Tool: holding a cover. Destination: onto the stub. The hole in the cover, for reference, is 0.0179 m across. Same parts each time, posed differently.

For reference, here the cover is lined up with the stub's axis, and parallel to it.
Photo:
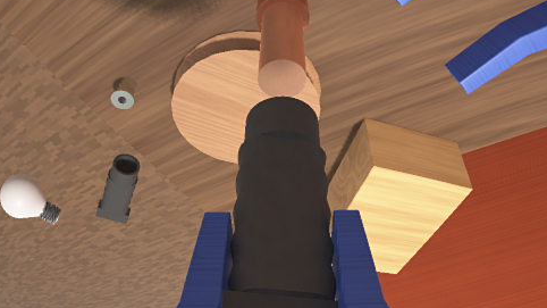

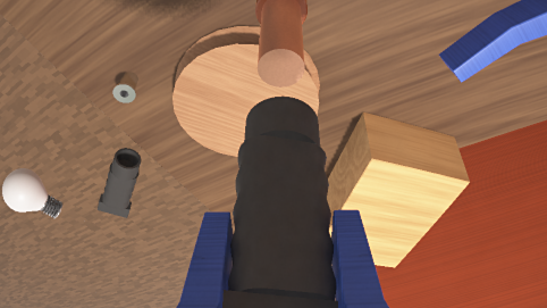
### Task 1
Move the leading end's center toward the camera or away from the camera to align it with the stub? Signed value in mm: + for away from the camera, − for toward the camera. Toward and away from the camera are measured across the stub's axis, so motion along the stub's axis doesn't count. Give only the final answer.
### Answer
0
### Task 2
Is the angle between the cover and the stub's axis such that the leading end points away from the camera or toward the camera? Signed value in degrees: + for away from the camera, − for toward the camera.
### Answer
0

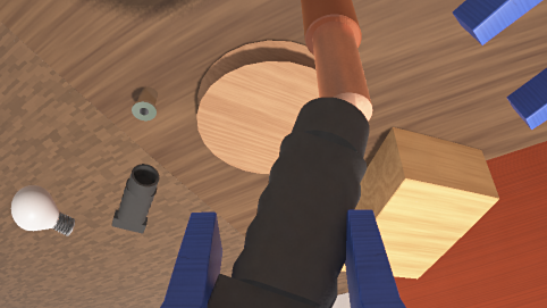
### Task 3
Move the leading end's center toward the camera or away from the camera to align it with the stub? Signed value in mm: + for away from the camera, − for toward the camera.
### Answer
4
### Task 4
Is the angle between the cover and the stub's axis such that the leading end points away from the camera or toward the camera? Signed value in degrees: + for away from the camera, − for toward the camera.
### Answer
4

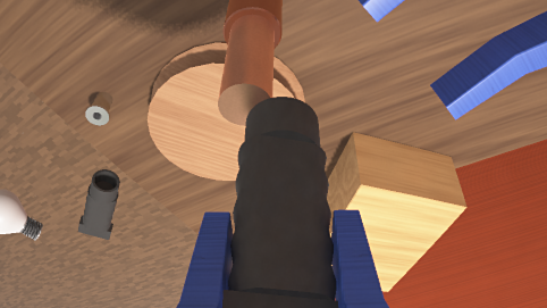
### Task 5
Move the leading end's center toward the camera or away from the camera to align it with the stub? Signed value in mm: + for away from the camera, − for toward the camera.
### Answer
-4
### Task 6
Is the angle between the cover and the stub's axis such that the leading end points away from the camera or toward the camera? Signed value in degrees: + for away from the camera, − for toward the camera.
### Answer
0

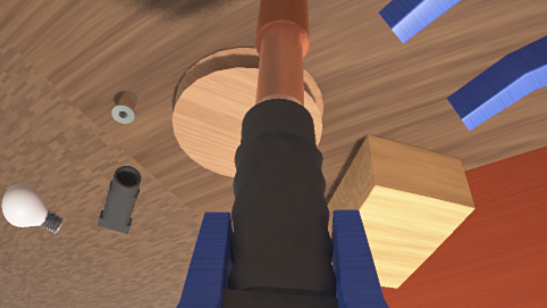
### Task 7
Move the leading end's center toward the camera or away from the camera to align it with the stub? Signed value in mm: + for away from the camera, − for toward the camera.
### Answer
5
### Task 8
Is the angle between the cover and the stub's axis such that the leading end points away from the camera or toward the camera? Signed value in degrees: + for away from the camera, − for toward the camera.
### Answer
2

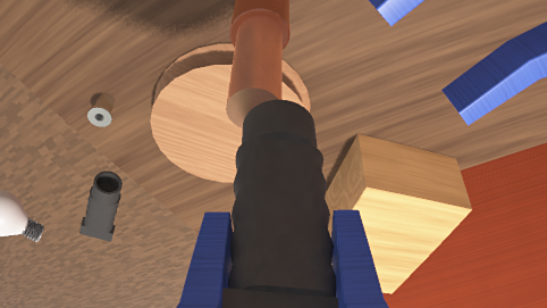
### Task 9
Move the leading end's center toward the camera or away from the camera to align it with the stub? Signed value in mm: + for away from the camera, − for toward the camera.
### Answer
-6
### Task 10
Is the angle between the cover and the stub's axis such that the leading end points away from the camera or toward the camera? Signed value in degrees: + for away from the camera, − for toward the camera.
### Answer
2

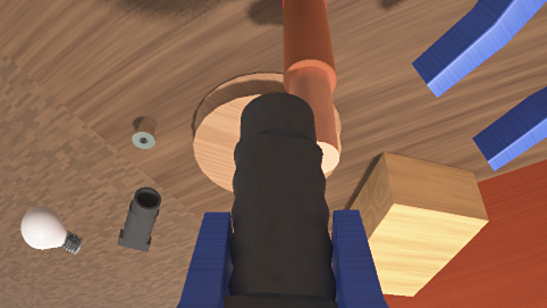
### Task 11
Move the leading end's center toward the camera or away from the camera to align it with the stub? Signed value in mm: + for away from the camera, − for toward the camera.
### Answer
23
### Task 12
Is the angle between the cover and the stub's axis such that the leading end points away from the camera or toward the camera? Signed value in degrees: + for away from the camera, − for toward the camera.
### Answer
-2

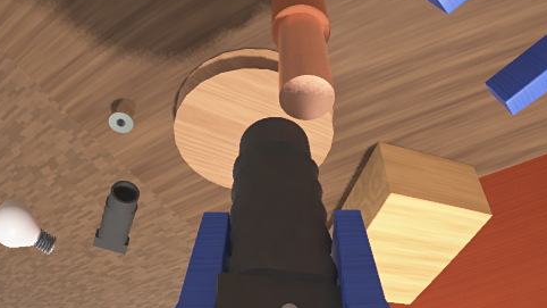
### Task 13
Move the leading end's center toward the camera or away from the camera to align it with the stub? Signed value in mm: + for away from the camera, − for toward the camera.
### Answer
-16
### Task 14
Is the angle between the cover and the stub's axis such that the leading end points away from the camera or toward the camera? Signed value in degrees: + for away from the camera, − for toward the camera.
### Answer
10
